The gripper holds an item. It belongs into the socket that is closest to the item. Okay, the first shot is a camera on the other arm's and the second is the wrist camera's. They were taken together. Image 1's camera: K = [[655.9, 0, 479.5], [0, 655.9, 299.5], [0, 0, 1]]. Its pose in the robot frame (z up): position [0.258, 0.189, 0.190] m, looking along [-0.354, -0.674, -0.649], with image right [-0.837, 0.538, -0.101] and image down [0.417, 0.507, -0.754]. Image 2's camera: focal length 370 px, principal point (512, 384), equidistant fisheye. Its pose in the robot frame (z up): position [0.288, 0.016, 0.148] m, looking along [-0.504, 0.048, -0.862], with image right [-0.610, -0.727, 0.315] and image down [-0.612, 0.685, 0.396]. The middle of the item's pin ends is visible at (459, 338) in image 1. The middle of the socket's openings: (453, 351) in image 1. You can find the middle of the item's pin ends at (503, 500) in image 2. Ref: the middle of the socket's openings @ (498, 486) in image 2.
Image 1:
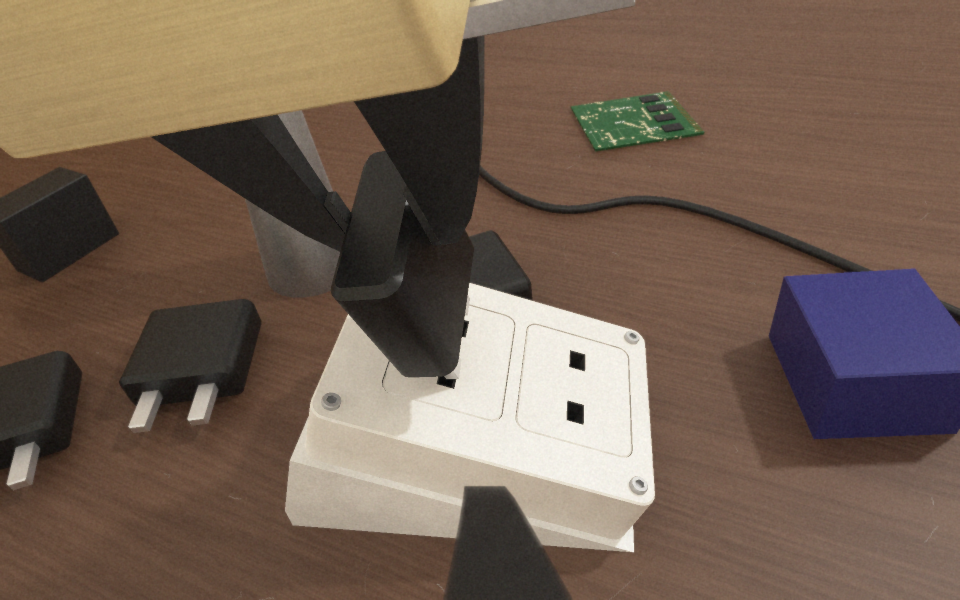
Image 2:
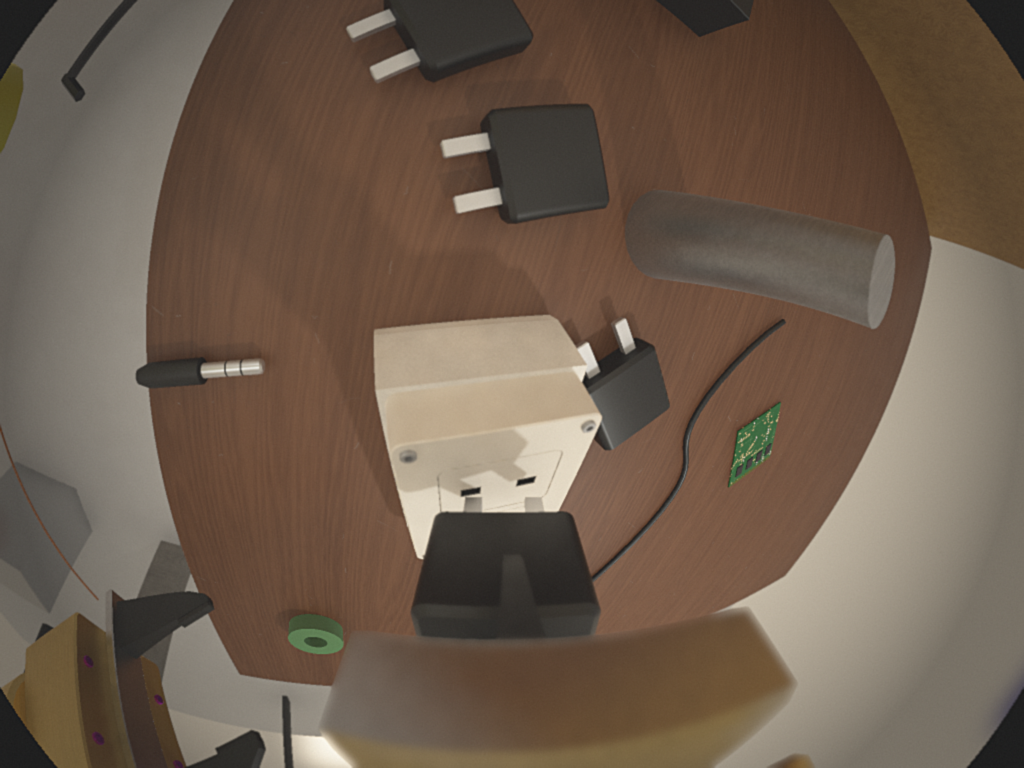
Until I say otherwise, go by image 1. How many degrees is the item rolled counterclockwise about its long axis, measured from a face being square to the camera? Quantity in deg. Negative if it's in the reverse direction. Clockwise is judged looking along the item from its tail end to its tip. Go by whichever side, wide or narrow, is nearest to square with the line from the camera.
-36
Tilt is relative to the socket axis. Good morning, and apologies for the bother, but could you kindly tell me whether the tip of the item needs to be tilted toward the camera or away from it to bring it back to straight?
Toward
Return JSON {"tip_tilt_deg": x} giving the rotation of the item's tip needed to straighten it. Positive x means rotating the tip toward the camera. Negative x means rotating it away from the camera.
{"tip_tilt_deg": 21}
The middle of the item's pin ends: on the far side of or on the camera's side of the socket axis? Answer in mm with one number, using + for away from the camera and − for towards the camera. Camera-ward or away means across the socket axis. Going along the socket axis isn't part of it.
0.1
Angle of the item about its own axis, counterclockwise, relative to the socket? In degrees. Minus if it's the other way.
1
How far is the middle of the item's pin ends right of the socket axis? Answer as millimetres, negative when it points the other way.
0.3
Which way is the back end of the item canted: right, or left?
It's canted left.
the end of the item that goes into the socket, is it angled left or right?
right
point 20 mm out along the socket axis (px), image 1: (468, 307)
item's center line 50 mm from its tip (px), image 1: (396, 241)
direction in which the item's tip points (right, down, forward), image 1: [0.29, 0.53, 0.80]
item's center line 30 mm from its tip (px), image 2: (504, 553)
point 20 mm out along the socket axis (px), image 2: (514, 533)
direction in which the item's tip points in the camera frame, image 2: [-0.03, -0.27, 0.96]
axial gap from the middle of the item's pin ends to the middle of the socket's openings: 6.2 mm
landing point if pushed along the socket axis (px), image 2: (499, 487)
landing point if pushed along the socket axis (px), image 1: (454, 351)
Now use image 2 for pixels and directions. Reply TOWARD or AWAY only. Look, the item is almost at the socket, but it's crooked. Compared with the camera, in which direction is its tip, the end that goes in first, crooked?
AWAY
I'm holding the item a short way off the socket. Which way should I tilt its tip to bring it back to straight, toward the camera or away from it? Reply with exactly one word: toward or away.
toward
